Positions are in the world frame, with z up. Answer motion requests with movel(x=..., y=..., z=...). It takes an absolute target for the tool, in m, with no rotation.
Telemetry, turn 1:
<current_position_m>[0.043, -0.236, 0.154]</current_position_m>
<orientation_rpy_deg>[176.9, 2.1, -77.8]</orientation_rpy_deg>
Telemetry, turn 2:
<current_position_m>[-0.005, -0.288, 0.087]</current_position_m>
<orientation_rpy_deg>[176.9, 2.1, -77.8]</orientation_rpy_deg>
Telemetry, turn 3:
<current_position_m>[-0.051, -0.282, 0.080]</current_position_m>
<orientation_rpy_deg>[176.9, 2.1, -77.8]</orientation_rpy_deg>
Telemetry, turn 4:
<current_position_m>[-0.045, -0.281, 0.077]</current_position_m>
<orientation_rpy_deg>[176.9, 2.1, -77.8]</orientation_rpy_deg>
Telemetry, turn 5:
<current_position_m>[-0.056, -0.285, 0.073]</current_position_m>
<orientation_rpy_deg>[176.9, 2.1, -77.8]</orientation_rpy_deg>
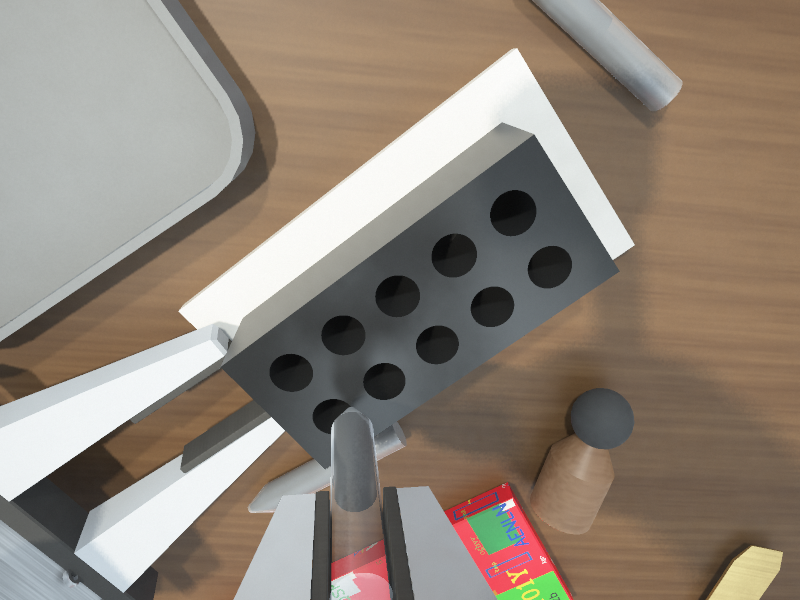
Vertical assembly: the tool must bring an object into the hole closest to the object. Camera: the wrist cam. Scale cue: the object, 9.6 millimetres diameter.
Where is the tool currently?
[-0.056, -0.285, 0.073]
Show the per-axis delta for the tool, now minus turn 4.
[-0.011, -0.004, -0.004]
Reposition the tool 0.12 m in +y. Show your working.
Now at [-0.056, -0.285, 0.073]
Move by [0.000, 0.120, 0.000]
x: -0.056 + 0.000 = -0.056
y: -0.285 + 0.120 = -0.165
z: 0.073 + 0.000 = 0.073
Answer: movel(x=-0.056, y=-0.165, z=0.073)
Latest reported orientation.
[176.9, 2.1, -77.8]
